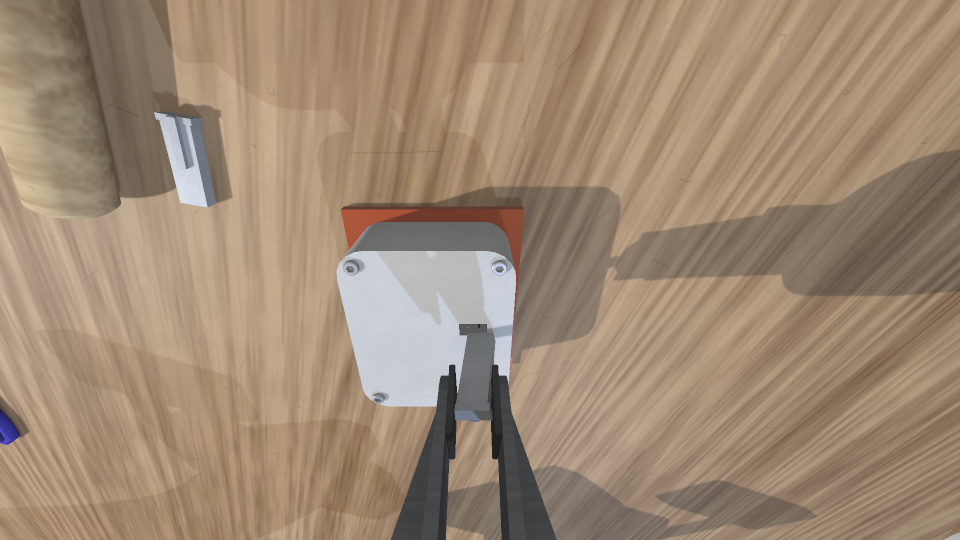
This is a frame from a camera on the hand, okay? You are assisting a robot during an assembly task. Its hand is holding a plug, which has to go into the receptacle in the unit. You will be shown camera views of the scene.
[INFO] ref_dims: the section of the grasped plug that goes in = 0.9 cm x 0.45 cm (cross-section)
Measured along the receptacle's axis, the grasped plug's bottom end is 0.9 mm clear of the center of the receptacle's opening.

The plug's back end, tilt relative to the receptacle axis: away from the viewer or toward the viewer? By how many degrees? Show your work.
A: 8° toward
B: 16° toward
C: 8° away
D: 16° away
If it were straight, the plug would be seen about 40° from end-on
It's seen about 48° from end-on
Its back end leans 48 - 40 = 8° away from the viewer, so its tip points toward the viewer
So: C

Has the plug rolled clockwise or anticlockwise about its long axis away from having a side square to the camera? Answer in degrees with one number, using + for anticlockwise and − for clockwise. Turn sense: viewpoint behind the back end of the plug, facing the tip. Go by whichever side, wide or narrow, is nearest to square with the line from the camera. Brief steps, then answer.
Across its tip, its midline runs from (469, 337) to (494, 336)
Square to the camera, that would run from (468, 335) to (494, 338)
So it's rolled about 15° anticlockwise
So: +15

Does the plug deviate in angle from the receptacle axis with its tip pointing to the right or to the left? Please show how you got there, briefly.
Tip at (481, 336)
20 mm back along its center line: (475, 386)
If it were straight, that would be at (483, 381)
The difference has a component of 7.5 px to the left
At about 3.38 px/mm, that's 7.5 / 3.38 = 2.2 mm
Its back end leans asin(2.2 / 20) = 6° that way, so its tip points to the right
So: right

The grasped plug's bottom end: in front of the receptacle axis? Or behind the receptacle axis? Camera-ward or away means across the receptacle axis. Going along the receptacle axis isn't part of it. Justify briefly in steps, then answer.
Tip at (481, 336), receptacle at (473, 330)
Gap along the axis ≈ 0.9 mm
Pushed straight in, it lands at (481, 335)
Its miss has a component of 5.2 px away from the viewer
Scale that way ≈ 2.25 px/mm
Offset = 5.2 / 2.25 = 2.3 mm
So: behind

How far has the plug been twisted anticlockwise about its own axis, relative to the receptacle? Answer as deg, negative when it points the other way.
+11

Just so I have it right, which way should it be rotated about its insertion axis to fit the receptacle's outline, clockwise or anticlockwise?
Clockwise

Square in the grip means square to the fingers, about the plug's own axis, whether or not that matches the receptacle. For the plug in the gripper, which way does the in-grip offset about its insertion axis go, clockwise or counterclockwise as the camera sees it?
counterclockwise

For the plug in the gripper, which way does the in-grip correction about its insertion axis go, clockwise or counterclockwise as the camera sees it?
clockwise
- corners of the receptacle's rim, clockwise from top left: (459, 324), (487, 324), (486, 335), (459, 335)
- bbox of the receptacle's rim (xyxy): [459, 324, 487, 335]
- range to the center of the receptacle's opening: 11.5 cm
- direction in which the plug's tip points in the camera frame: [0.11, -0.60, 0.79]
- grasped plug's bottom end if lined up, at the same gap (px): (473, 331)
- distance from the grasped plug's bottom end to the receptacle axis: 3.7 mm
